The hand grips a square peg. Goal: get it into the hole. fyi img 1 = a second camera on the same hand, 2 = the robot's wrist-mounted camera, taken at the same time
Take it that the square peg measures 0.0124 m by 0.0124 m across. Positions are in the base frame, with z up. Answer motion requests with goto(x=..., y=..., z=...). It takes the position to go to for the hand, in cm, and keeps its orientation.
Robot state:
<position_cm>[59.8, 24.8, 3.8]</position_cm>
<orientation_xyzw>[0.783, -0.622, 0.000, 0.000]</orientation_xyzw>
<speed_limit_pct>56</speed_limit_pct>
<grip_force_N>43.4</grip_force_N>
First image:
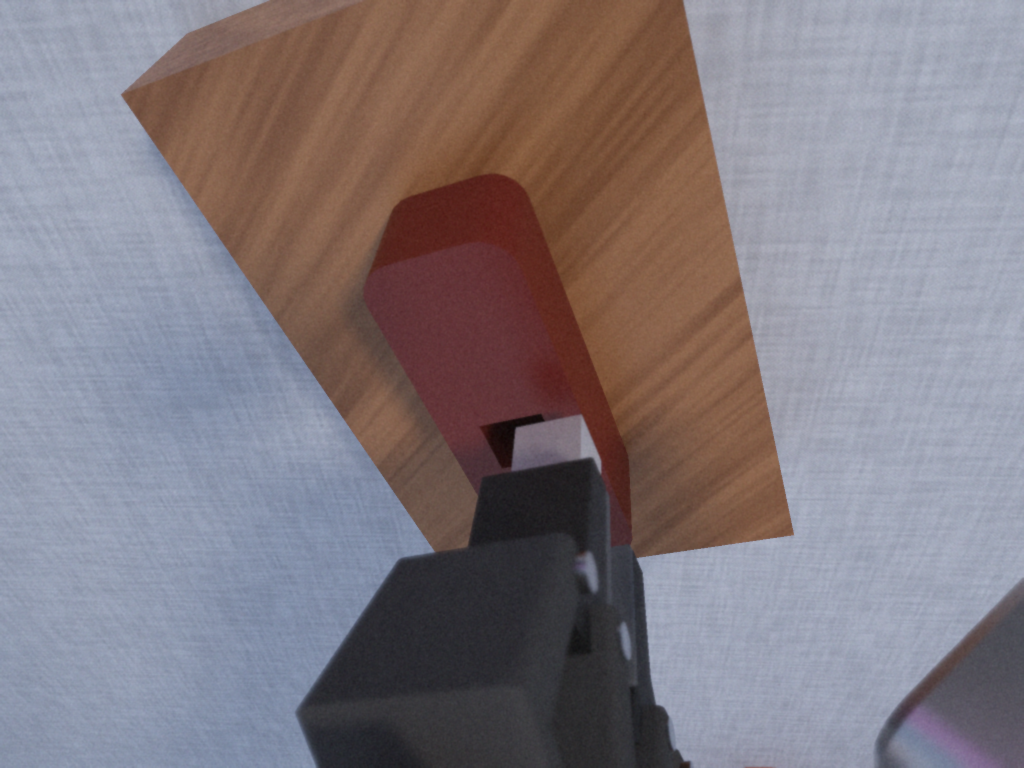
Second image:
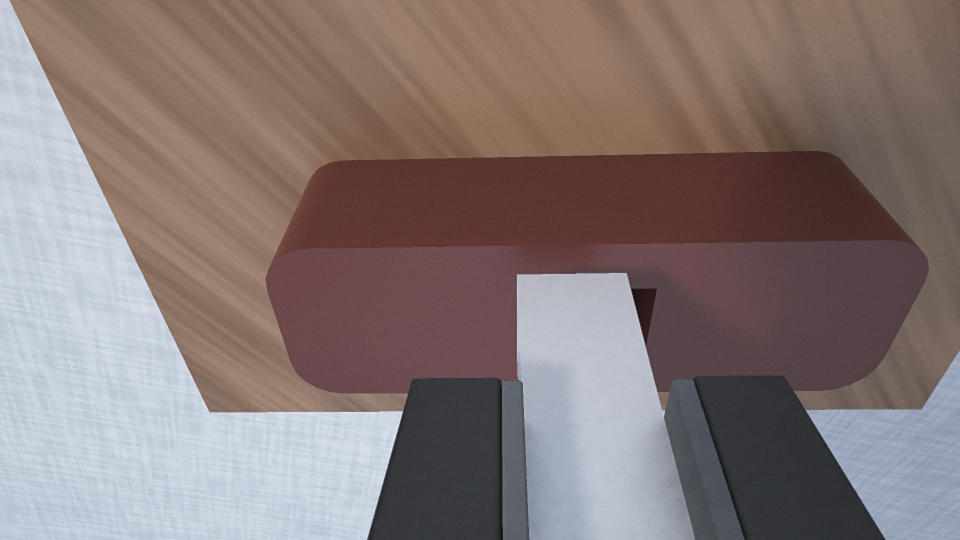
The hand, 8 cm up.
goto(x=59.8, y=24.8, z=11.8)
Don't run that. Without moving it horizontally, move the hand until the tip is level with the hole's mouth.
goto(x=59.8, y=24.8, z=3.0)
